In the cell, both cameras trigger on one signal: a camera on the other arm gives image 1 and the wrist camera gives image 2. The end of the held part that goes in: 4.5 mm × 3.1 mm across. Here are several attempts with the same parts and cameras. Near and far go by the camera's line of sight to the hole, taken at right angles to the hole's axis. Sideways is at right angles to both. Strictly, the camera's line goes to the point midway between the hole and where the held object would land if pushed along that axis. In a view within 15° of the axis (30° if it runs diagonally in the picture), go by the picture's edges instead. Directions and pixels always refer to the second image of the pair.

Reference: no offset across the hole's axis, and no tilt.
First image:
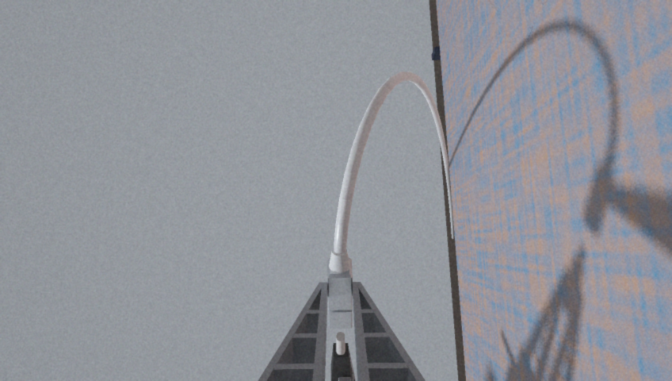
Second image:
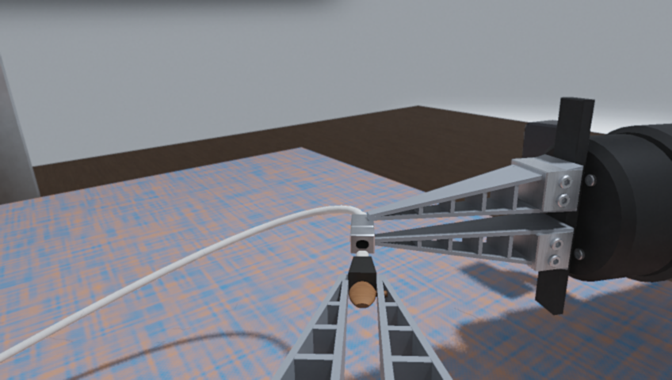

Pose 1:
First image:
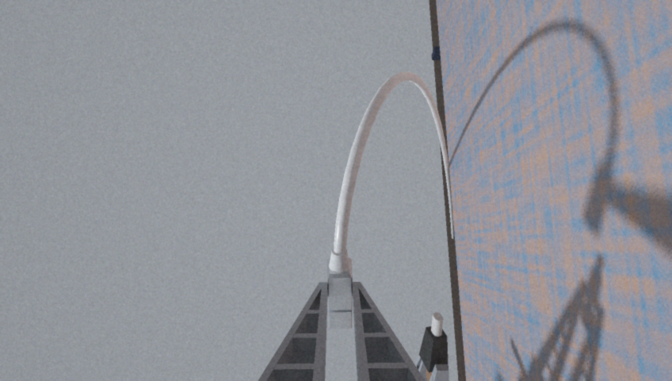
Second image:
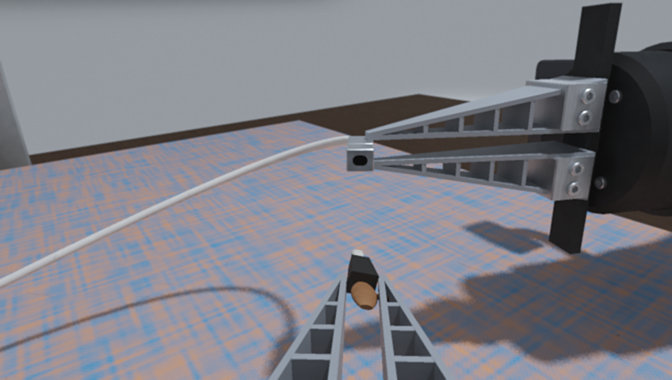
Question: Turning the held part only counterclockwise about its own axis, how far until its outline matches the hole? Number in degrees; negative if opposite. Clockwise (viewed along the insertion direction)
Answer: 13

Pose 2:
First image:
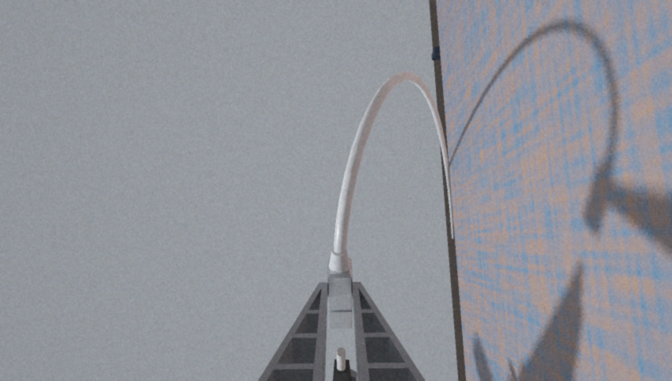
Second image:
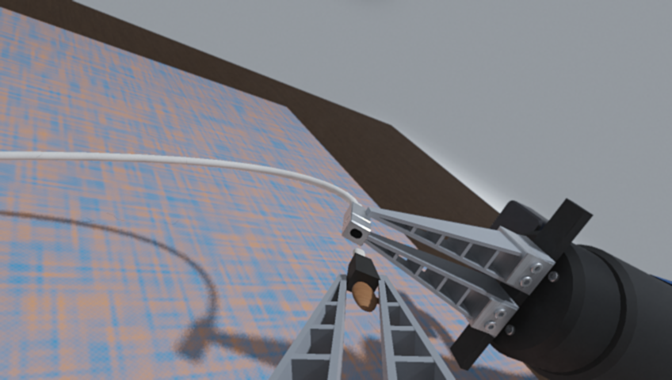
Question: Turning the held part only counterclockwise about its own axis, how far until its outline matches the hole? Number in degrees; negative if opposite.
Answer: -4

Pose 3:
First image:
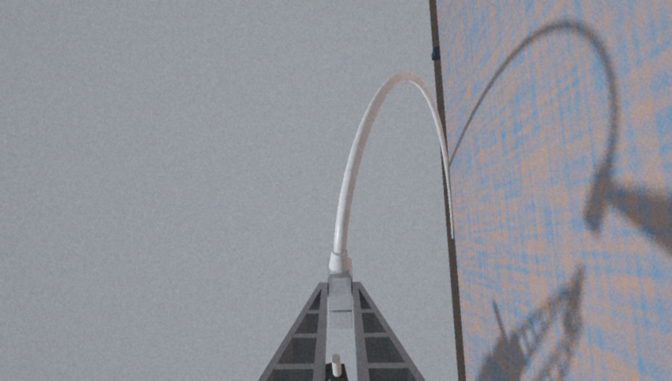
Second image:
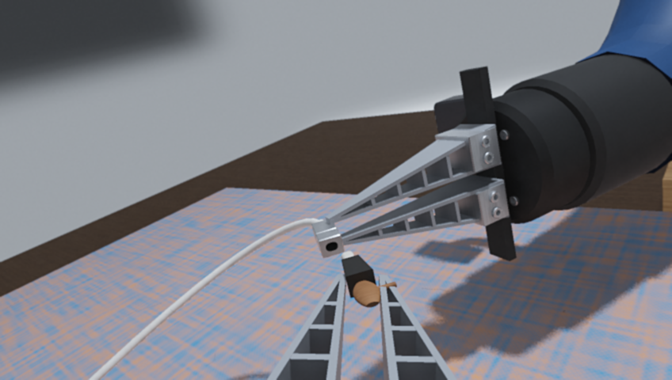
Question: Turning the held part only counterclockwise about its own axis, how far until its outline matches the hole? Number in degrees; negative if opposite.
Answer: 1
